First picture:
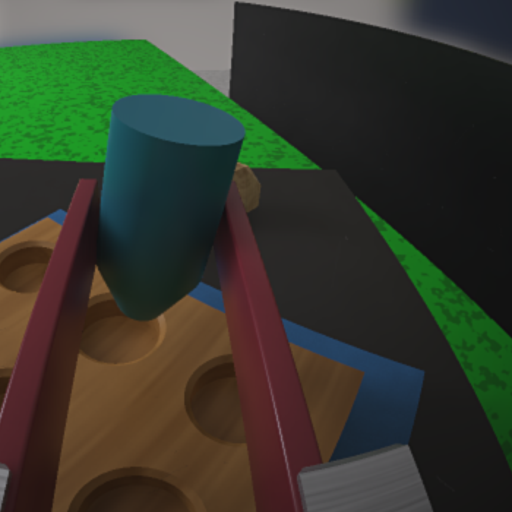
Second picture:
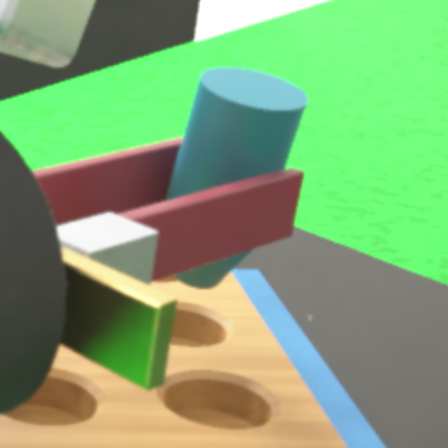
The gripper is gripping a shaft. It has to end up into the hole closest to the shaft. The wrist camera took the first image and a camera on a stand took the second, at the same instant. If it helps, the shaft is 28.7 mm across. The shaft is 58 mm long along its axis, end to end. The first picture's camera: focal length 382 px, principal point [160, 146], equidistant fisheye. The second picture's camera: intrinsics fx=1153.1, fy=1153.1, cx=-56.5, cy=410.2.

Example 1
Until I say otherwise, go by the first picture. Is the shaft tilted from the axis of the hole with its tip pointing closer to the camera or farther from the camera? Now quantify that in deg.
2° farther
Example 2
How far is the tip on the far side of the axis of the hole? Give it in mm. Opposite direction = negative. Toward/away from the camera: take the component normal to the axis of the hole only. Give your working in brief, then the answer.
The first picture: tip at [141, 303], hole at [116, 325]
The second picture: tip at [196, 277], hole at [179, 322]
Let g be the gap along the axis, d the offset away from the first picture's camera, and s the offset to the right in the first picture
s ≈ 8.1 mm
In the first picture it looks 6.0 mm out along the axis: 0.64 g + 0.77 d - 0.04 s = 6.0
In the second picture it looks 13.8 mm out along the axis: 0.91 g + 0.35 d - 0.21 s = 13.8
Solving: g = 20.4 mm, d = -8.7 mm
Answer: -8.7
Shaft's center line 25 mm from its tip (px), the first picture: [154, 237]
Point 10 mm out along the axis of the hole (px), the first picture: [114, 306]
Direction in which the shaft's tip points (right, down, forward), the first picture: [-0.17, 0.90, 0.41]
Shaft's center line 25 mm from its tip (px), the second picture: [219, 200]
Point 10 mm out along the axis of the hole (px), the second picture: [184, 293]
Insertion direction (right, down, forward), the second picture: [-0.05, 0.87, 0.49]
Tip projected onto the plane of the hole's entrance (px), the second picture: [185, 339]
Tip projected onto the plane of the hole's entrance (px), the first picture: [142, 344]
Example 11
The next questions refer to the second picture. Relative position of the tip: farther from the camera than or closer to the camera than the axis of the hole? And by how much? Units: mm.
11.5 mm closer
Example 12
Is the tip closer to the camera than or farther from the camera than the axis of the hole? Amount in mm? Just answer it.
11.5 mm closer
